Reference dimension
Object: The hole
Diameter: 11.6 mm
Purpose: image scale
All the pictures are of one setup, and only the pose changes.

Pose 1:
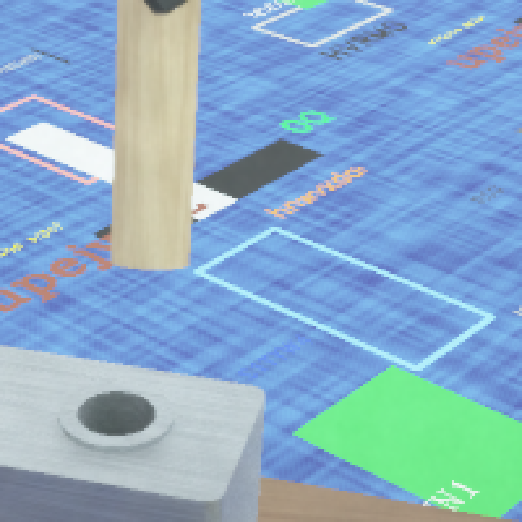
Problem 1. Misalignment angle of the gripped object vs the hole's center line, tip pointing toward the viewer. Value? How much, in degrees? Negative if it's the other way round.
19

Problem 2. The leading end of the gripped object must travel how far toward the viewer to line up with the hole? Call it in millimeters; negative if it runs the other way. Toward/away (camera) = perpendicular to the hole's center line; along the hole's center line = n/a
-5.5
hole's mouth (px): [116, 413]
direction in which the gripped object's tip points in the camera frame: [-0.03, 0.94, 0.33]

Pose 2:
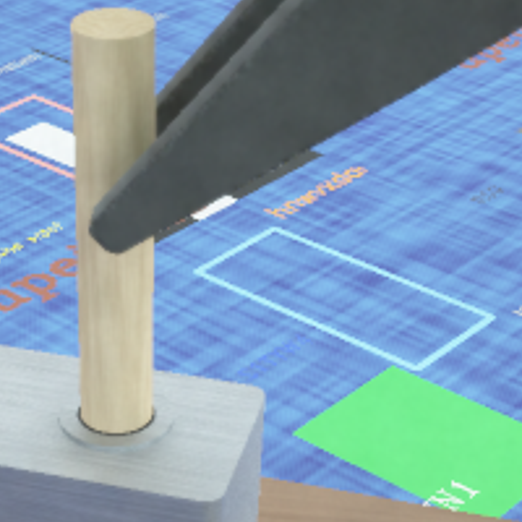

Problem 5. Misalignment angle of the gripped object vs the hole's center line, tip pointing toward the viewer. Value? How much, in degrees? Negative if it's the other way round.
0

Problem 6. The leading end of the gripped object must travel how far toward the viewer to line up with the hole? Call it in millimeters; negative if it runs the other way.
0.0
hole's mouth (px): [116, 413]
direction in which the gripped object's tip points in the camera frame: [0.01, 0.78, 0.62]

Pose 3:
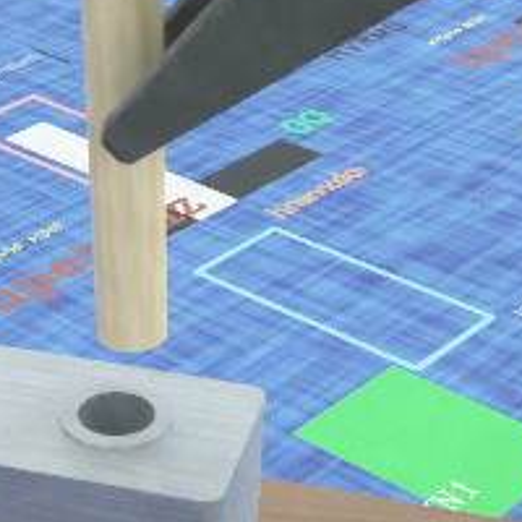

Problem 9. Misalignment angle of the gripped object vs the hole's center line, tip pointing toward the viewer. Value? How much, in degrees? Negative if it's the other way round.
2

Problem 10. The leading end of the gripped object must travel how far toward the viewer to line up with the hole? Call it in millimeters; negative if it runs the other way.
8.8
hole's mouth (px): [116, 413]
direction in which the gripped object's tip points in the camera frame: [0.04, 0.80, 0.60]

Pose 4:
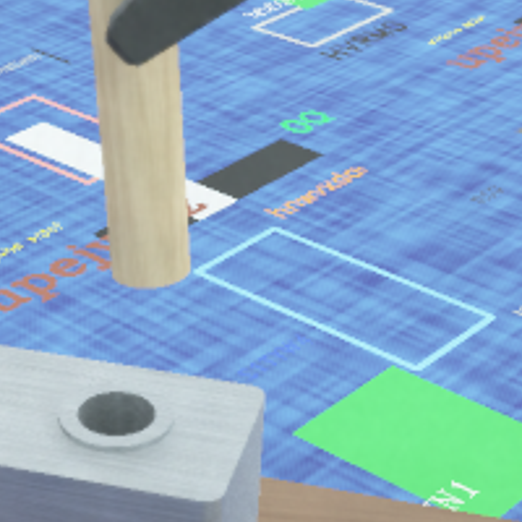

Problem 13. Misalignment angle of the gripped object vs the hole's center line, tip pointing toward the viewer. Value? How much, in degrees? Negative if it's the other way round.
4

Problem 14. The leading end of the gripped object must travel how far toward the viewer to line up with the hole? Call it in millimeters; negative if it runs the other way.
-6.1
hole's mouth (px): [116, 413]
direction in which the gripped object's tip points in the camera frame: [0.08, 0.83, 0.56]

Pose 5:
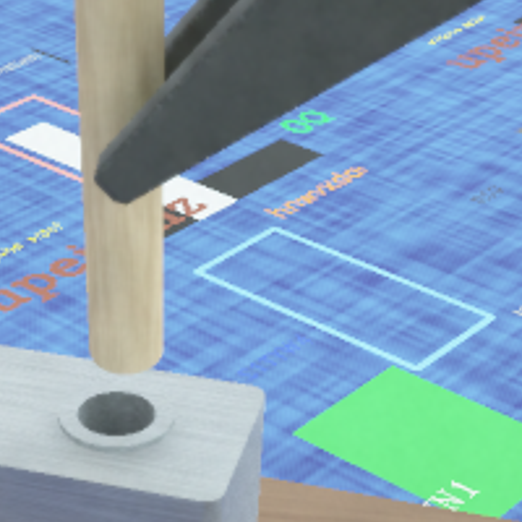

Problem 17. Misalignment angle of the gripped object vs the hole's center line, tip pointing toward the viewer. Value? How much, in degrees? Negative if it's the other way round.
-10

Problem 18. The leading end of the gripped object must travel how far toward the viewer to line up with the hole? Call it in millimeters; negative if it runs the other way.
0.0
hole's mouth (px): [116, 413]
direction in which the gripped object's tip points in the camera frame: [0.03, 0.66, 0.75]

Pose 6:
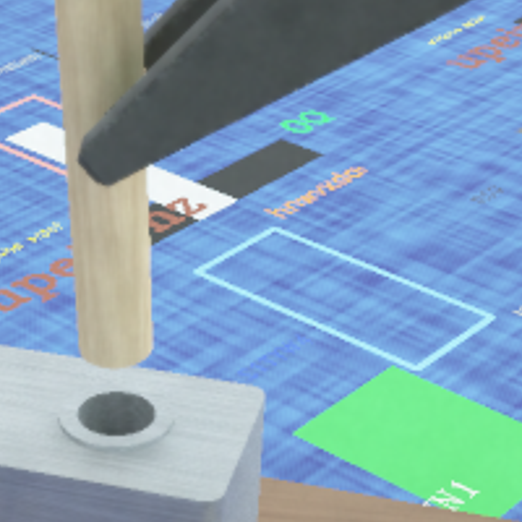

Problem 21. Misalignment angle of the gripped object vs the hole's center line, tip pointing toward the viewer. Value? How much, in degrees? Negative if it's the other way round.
-5

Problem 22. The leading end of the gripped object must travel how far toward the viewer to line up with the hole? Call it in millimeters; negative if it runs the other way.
0.0
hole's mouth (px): [116, 413]
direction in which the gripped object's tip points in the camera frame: [0.05, 0.73, 0.69]

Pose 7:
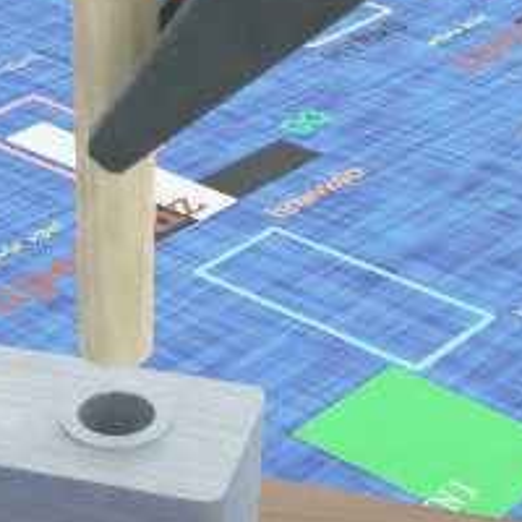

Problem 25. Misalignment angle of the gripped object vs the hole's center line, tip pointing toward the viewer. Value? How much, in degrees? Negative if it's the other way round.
0

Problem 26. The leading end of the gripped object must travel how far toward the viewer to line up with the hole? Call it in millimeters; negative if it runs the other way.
0.0
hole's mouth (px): [116, 413]
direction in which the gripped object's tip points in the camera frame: [0.01, 0.78, 0.63]

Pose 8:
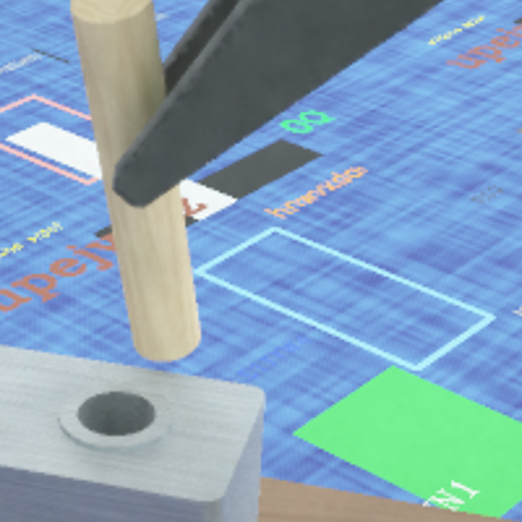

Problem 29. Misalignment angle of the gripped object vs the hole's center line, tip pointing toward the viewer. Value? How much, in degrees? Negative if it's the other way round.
-11

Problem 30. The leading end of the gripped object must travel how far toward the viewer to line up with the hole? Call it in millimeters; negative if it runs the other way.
17.1
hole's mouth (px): [116, 413]
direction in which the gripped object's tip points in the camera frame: [0.16, 0.65, 0.75]
